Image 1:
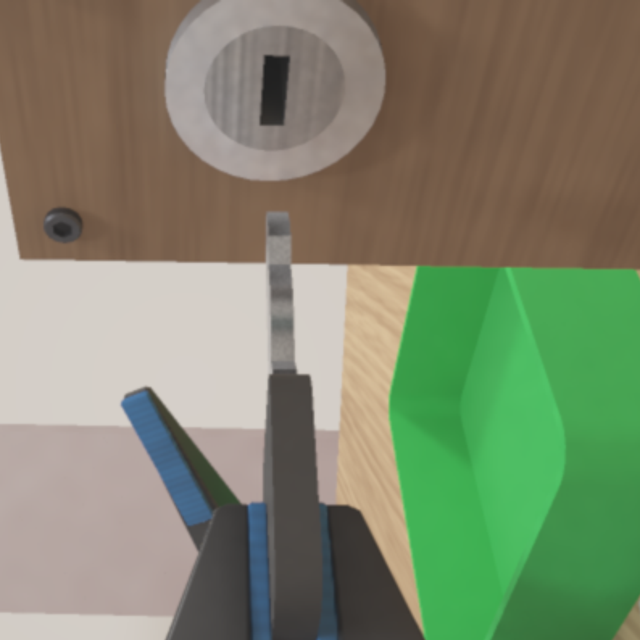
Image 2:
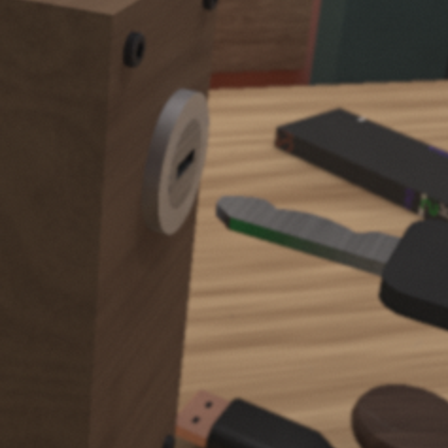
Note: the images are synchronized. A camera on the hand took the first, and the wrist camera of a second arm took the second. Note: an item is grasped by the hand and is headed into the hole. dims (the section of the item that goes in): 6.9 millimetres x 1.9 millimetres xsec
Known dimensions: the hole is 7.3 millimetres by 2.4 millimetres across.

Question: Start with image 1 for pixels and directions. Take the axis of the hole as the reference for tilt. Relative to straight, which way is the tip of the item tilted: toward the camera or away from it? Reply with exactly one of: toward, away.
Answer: toward
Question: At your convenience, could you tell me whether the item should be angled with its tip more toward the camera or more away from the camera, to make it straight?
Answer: Away
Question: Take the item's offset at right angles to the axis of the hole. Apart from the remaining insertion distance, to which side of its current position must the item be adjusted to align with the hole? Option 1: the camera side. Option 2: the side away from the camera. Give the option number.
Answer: 1
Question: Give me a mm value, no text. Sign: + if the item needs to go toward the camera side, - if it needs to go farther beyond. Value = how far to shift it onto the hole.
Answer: 8.6
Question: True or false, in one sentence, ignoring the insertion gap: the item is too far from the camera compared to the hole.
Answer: True, it is too far from the camera.
